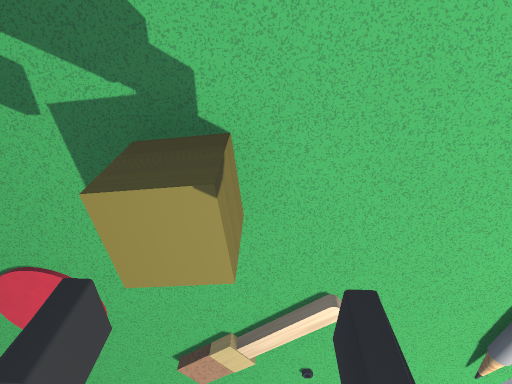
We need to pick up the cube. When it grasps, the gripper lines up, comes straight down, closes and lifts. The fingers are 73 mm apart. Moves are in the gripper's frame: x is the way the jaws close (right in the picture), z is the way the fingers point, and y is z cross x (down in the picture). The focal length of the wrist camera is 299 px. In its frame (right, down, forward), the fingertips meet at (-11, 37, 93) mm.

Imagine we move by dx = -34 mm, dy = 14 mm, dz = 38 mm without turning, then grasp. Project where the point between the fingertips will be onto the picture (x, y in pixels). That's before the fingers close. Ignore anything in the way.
(158, 254)

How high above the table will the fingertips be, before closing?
69 mm

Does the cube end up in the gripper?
No.
